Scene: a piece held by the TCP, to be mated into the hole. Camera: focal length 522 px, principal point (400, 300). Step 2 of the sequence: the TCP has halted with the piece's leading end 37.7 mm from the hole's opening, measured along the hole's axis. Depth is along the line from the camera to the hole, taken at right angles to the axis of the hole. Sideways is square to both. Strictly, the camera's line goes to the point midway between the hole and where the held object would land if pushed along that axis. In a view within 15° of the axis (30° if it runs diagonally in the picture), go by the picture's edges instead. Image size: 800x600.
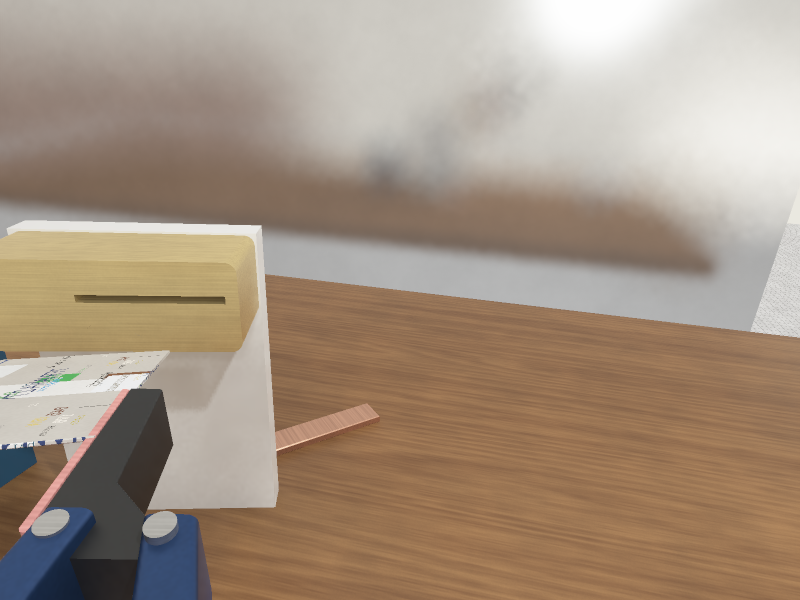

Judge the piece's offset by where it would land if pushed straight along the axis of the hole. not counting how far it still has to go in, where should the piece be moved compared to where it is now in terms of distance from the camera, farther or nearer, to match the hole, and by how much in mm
nearer, 9.3 mm
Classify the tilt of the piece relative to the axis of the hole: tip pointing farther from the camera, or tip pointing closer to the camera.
farther
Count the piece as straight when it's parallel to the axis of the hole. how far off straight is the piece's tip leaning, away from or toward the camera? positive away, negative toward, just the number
+21°
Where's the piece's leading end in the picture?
(79, 356)
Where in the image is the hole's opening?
(150, 299)
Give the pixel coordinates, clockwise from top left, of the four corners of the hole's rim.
(73, 294), (225, 296), (225, 304), (75, 302)
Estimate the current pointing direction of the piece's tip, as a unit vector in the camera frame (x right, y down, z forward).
[-0.27, -0.08, 0.96]
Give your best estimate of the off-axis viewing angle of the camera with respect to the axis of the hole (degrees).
31
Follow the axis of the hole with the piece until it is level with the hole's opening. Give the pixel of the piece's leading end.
(127, 308)
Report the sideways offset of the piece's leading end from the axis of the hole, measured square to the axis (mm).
10.1
